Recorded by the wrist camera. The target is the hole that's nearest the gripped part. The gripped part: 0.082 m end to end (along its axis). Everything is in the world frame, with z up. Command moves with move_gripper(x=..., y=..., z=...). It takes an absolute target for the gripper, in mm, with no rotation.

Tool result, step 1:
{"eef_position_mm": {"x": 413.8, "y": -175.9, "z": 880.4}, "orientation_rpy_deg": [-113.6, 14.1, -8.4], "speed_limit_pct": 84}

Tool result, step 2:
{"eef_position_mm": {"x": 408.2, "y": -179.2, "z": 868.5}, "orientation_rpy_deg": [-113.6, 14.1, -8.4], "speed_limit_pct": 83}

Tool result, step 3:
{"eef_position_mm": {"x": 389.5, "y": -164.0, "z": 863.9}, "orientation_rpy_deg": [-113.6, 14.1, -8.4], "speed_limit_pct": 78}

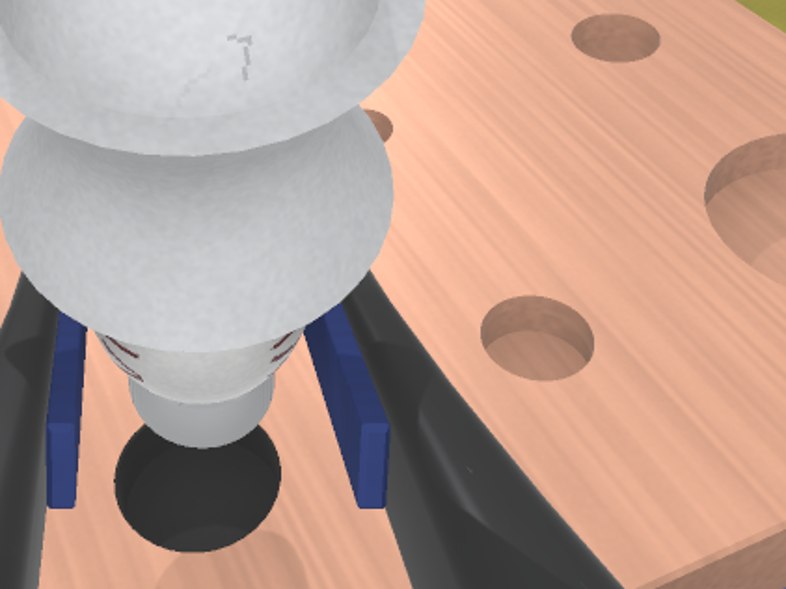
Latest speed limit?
78%
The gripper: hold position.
move_gripper(x=389.5, y=-164.0, z=863.9)
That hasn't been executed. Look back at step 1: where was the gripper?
{"x": 413.8, "y": -175.9, "z": 880.4}
